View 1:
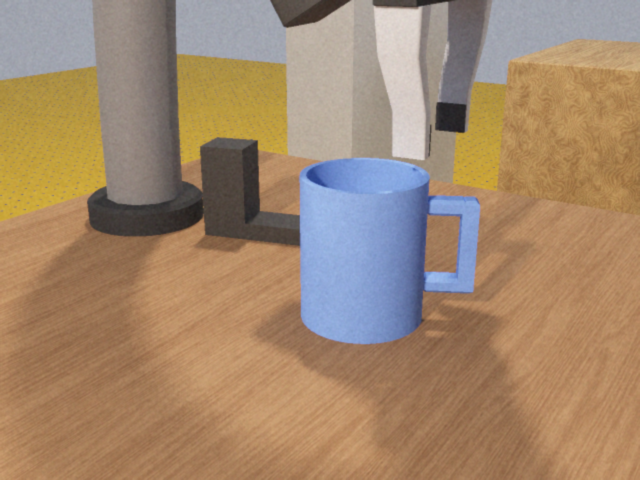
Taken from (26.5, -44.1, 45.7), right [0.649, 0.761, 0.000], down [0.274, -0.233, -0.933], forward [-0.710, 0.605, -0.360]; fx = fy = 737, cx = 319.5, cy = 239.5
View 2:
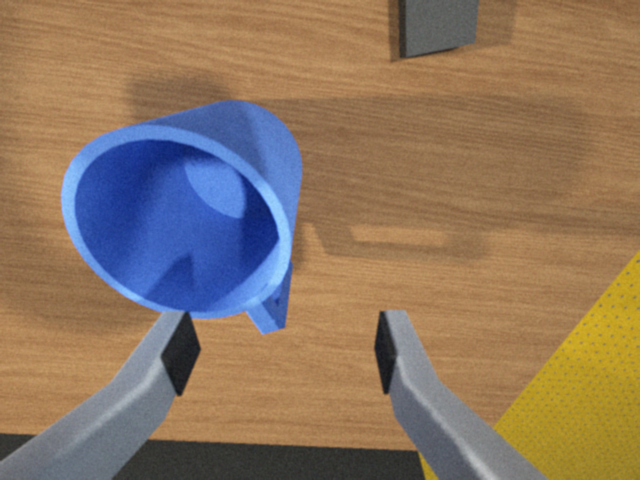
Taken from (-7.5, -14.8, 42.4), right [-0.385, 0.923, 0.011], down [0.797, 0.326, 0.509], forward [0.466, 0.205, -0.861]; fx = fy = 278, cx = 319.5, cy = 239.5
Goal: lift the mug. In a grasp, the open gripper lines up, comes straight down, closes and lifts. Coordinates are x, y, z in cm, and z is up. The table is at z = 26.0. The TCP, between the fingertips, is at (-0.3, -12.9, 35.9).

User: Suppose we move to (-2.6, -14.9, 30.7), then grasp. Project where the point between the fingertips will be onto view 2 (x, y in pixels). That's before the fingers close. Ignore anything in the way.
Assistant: (271, 191)

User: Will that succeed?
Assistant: Yes.
